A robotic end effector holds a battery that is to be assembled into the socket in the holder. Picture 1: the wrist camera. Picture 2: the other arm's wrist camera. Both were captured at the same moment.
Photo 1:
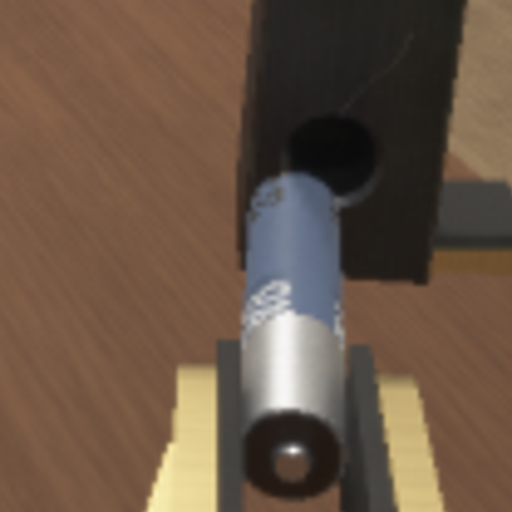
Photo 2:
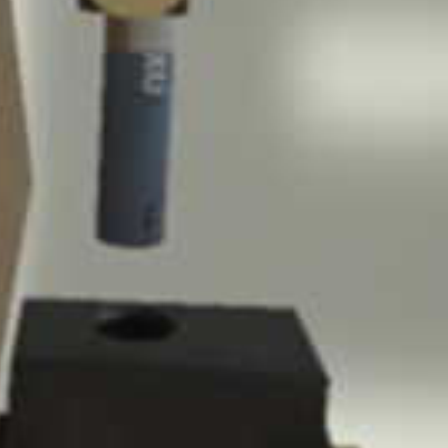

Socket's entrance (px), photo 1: x=332, y=161
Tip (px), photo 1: x=294, y=212
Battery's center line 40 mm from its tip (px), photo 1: x=292, y=429
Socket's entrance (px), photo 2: x=133, y=324
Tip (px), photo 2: x=129, y=240
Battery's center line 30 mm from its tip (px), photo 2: x=139, y=41
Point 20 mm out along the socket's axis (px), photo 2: x=140, y=192
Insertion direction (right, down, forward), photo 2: [-0.04, 0.99, 0.16]
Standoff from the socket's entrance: 11.1 mm
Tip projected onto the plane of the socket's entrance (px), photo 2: x=125, y=310
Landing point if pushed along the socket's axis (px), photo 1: x=290, y=166
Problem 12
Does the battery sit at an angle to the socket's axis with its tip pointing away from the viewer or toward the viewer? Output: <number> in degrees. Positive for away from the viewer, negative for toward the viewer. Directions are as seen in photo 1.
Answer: 1
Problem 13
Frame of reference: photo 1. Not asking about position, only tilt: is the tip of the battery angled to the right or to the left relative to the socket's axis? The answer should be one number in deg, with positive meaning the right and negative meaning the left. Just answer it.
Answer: 3
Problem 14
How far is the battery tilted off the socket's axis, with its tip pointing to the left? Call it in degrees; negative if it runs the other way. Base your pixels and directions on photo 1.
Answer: -3
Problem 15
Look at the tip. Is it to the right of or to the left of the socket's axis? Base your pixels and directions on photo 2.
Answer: Left
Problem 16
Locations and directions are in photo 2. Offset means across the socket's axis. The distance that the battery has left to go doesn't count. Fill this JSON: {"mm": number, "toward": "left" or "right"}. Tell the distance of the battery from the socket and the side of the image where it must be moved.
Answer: {"mm": 1.3, "toward": "right"}
